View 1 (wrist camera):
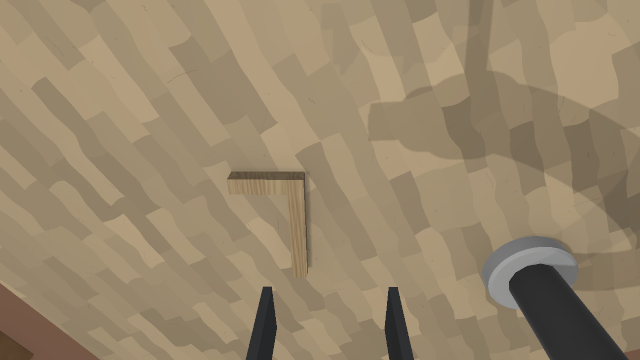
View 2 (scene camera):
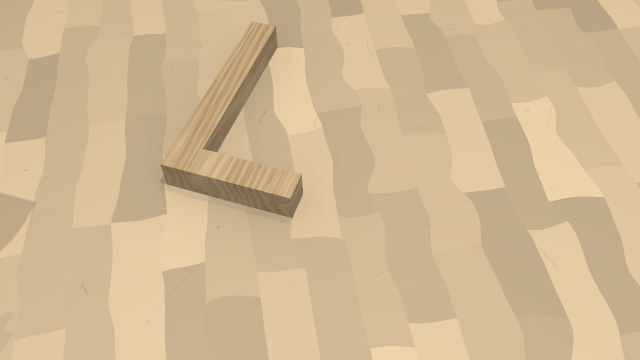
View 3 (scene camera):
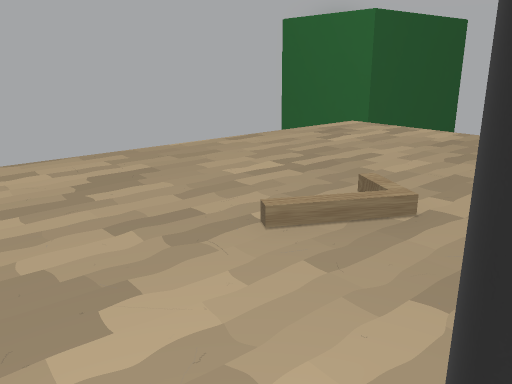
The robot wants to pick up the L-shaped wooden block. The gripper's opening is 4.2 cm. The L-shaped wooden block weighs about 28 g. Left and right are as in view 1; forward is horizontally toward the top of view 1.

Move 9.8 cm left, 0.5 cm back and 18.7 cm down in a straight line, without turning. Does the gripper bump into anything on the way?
No.
